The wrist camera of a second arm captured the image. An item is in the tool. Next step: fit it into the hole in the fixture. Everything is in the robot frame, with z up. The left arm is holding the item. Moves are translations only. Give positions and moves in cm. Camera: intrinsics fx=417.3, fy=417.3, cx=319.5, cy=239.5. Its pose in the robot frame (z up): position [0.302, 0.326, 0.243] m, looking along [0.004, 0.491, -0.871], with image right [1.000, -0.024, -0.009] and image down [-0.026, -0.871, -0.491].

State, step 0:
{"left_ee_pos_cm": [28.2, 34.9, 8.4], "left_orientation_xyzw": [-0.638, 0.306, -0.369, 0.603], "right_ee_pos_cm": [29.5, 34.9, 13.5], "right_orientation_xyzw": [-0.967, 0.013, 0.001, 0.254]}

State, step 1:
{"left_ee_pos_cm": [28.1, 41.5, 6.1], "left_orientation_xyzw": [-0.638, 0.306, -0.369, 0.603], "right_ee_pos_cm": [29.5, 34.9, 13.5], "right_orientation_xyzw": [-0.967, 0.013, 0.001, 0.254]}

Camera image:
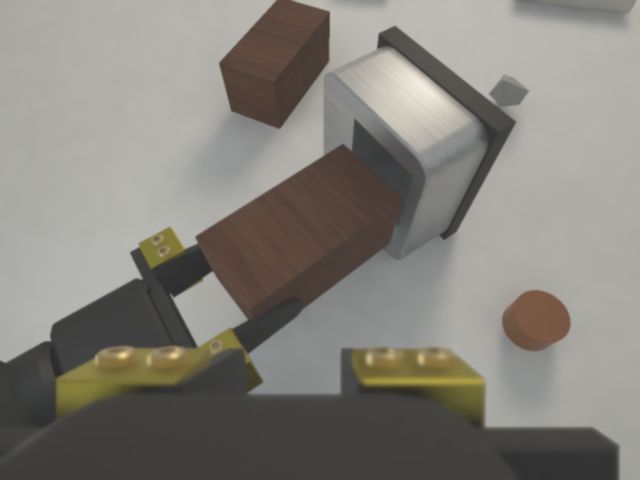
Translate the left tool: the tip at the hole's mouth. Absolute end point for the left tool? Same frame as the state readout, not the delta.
[28.5, 42.2, 6.9]
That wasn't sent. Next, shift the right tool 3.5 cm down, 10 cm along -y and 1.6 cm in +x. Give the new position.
[31.1, 24.9, 10.0]
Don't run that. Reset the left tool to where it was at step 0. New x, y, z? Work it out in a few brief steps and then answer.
Now at [28.1, 41.5, 6.1]
Move by [0.1, -6.6, 2.3]
x: 28.1 + 0.1 = 28.2
y: 41.5 - 6.6 = 34.9
z: 6.1 + 2.3 = 8.4
Final answer: [28.2, 34.9, 8.4]
